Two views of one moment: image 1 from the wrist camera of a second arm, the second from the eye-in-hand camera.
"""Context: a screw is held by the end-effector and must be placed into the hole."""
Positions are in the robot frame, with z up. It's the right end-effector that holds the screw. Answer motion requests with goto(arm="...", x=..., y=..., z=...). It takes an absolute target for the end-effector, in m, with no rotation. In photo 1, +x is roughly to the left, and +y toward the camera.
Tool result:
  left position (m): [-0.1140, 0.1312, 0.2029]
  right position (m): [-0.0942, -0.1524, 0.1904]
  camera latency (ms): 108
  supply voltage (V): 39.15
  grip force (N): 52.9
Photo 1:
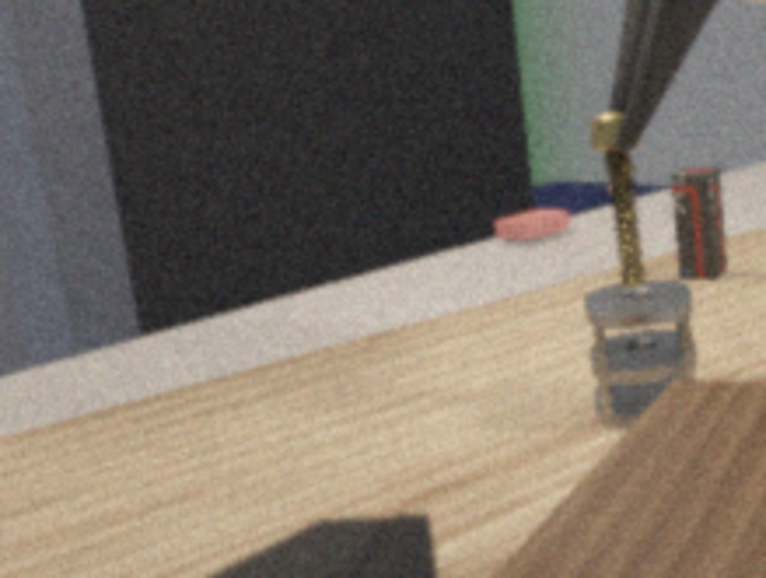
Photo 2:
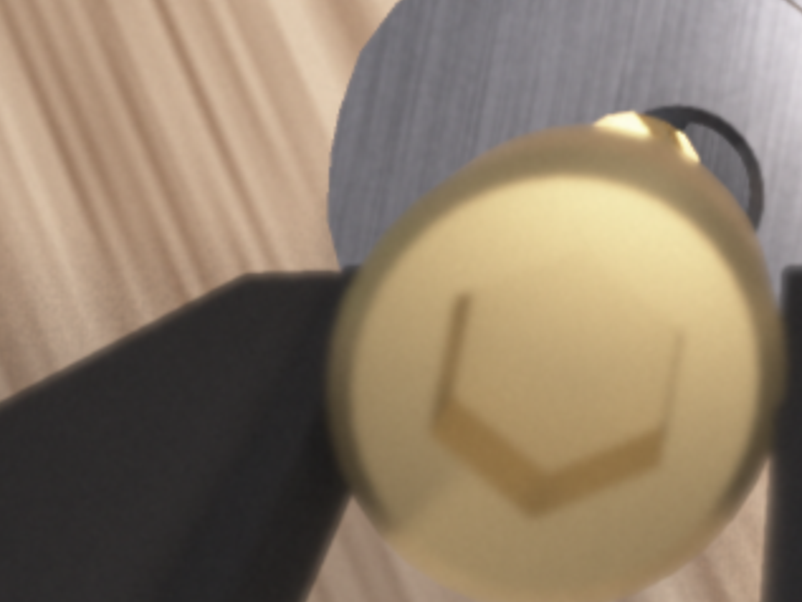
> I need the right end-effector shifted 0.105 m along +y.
goto(arm="right", x=-0.0942, y=-0.0474, z=0.1904)
